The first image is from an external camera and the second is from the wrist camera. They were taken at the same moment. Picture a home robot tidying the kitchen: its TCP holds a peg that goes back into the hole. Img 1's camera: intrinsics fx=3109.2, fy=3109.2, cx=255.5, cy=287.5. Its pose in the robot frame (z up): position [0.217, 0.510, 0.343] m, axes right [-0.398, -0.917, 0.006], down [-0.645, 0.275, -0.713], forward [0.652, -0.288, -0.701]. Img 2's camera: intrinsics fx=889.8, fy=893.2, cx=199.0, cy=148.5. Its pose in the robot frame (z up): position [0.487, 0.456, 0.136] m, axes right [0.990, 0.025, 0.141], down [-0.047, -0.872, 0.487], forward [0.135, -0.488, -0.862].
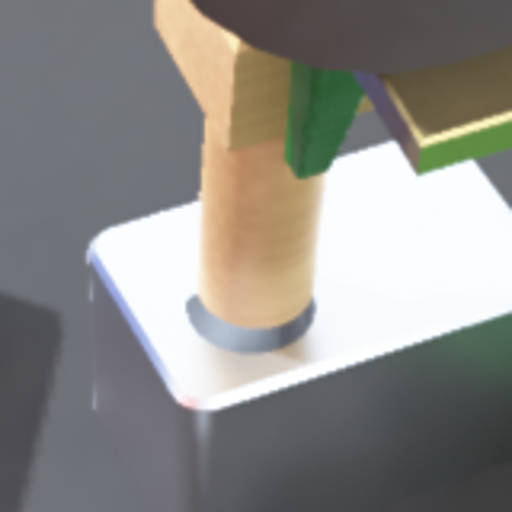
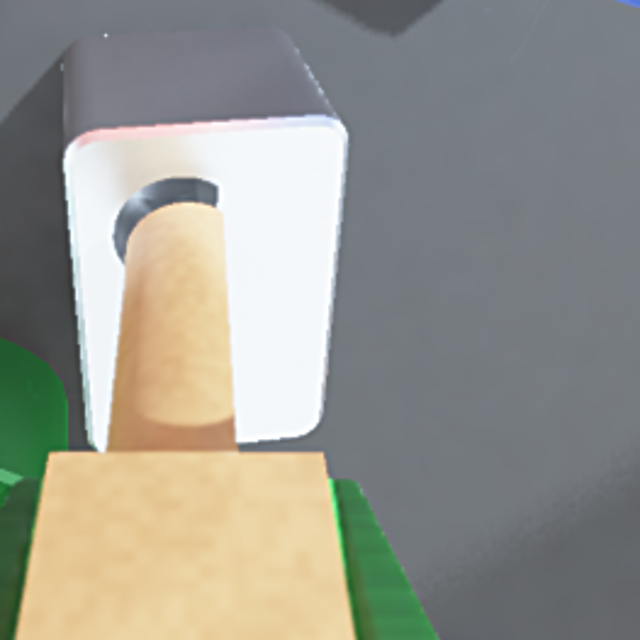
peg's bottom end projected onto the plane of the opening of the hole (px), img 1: [254, 300]
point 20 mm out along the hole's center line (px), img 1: [251, 202]
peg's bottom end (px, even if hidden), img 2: [187, 250]
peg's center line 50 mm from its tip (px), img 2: [185, 582]
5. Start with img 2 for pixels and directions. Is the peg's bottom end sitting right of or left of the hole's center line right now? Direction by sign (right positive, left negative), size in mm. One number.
1
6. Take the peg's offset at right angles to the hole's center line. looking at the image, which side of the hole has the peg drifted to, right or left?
right
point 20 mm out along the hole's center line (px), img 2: [198, 327]
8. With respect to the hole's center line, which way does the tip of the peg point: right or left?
right
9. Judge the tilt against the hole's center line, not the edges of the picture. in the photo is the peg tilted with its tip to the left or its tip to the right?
right
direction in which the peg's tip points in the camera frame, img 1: [-0.06, 0.62, 0.78]
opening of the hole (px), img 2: [178, 233]
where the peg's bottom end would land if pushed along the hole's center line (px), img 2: [185, 238]
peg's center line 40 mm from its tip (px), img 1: [271, 94]
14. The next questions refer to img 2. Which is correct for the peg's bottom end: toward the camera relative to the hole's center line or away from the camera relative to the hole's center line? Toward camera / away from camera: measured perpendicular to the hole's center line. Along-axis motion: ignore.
away
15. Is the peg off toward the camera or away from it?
away
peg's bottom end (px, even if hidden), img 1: [254, 285]
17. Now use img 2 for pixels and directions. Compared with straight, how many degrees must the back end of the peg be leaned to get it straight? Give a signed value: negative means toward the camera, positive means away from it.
+2°
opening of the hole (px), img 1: [251, 306]
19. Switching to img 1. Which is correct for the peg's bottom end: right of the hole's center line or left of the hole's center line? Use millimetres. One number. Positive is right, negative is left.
0
